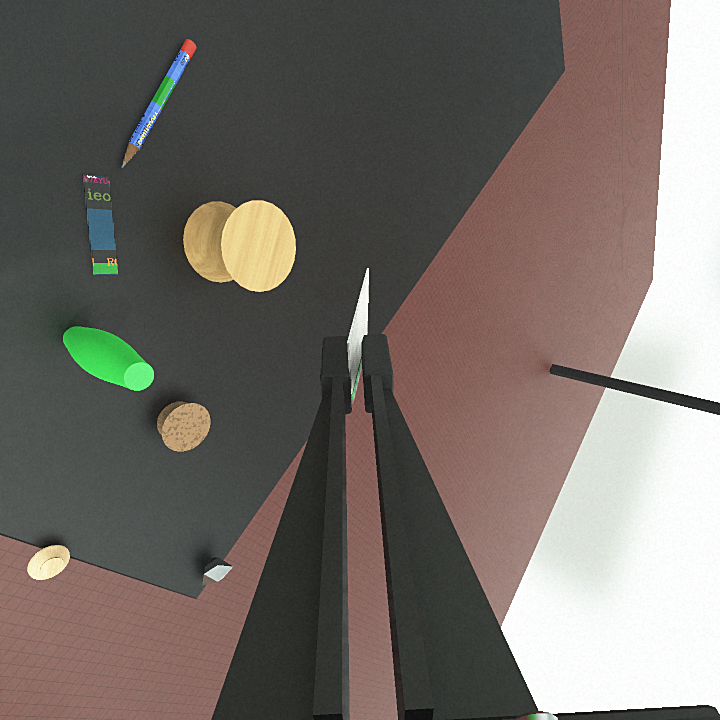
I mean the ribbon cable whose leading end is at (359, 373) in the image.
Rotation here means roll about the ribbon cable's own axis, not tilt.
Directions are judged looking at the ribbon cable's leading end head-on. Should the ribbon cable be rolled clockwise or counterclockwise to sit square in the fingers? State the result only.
Clockwise
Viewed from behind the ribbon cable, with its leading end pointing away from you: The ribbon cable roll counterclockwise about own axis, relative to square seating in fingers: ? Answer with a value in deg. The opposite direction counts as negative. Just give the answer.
-16
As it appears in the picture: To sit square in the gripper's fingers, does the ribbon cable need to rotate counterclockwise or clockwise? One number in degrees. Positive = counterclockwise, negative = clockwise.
+16
